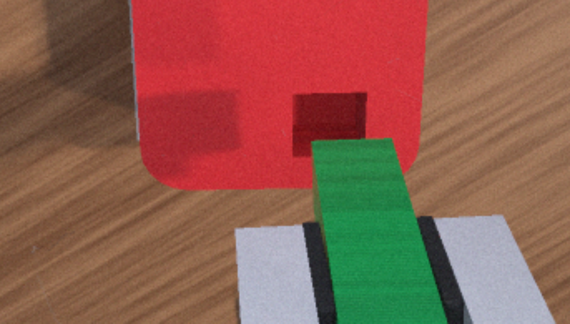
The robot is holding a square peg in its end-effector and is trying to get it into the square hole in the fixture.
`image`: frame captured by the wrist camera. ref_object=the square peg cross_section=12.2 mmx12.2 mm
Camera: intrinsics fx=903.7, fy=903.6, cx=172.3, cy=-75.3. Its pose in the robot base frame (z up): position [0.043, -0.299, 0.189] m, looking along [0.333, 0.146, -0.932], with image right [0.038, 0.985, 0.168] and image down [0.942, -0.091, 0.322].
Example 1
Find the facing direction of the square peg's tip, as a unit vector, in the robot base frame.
[-0.01, 0.23, -0.97]

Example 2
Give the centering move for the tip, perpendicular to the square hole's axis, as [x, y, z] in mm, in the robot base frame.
[4.6, -0.5, -0.1]

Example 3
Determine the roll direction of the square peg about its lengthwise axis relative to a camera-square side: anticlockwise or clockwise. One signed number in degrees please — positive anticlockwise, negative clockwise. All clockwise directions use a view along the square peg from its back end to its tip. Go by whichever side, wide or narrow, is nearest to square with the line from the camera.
-9

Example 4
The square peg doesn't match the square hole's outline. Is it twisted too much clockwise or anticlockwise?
anticlockwise

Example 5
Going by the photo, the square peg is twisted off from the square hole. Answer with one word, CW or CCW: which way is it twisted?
CCW

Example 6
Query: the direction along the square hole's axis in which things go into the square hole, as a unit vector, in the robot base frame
[0.00, 0.19, -0.98]

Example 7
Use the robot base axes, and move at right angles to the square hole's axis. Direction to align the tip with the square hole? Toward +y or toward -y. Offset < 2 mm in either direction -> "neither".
neither

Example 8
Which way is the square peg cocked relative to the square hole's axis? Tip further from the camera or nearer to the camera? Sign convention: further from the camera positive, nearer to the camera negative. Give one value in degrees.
0

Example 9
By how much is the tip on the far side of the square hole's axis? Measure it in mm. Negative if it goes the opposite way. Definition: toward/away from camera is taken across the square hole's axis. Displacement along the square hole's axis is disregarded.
-4

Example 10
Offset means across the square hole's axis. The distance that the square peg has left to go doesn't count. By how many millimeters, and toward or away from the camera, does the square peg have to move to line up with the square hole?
4 mm away from the camera.

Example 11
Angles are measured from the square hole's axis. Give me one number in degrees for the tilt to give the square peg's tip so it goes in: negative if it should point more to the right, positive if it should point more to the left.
+2°

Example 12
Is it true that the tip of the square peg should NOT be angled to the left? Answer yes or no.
no

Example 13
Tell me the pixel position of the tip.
[351, 173]

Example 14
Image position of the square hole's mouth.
[329, 125]

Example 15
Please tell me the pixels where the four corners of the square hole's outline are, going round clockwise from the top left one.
[292, 93], [367, 92], [364, 155], [292, 157]

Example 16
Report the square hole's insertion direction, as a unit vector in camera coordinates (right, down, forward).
[0.02, -0.33, 0.94]

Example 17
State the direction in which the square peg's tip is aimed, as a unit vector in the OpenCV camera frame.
[0.06, -0.34, 0.94]

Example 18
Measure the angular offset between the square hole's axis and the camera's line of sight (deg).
33 degrees

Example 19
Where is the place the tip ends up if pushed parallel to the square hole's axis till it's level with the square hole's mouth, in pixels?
[332, 102]

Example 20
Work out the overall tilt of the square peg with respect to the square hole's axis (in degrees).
2 degrees
